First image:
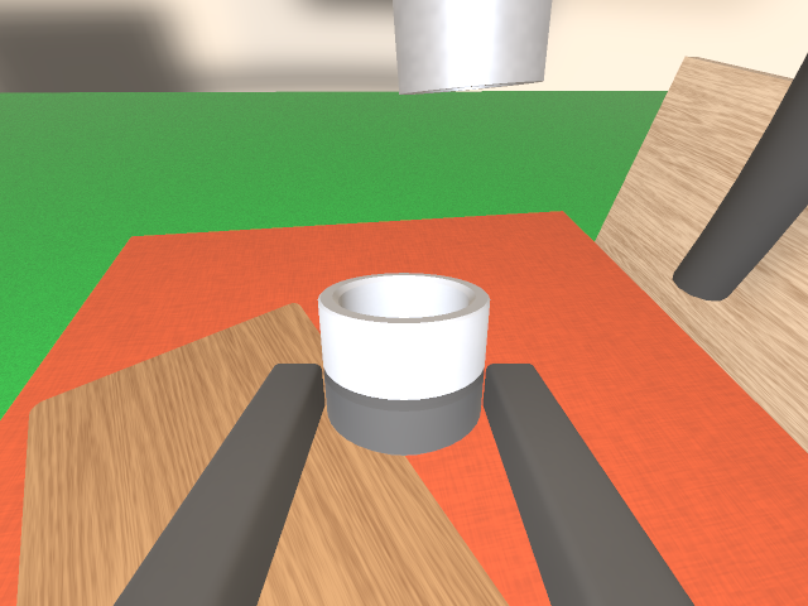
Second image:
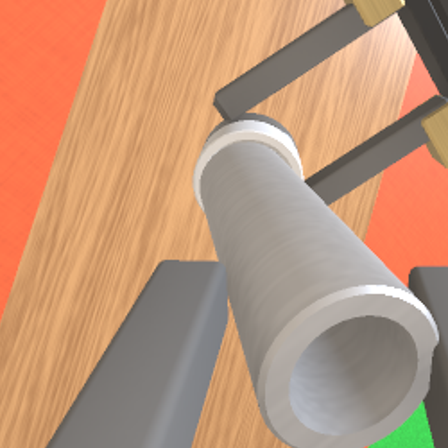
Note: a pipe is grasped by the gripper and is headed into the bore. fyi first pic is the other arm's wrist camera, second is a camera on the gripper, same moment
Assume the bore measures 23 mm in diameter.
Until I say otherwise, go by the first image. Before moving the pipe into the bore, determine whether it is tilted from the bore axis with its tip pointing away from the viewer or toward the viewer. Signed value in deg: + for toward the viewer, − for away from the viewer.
-11.4

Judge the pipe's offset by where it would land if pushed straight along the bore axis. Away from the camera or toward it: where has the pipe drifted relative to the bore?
Toward it

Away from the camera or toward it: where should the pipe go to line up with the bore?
Away from it

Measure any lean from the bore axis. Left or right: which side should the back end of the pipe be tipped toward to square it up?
Right

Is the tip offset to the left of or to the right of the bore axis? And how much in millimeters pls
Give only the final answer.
right, 9.0 mm

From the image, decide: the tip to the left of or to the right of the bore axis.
right
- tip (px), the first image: (468, 88)
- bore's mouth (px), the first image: (404, 292)
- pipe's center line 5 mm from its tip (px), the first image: (469, 41)
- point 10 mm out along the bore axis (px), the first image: (404, 235)
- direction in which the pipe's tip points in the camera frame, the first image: [0.08, 0.87, 0.50]
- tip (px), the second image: (245, 185)
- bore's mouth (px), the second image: (249, 184)
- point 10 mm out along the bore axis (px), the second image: (247, 197)
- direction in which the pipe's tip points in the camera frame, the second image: [-0.31, -0.28, 0.91]
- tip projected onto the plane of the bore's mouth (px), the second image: (249, 146)
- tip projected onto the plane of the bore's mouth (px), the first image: (457, 303)
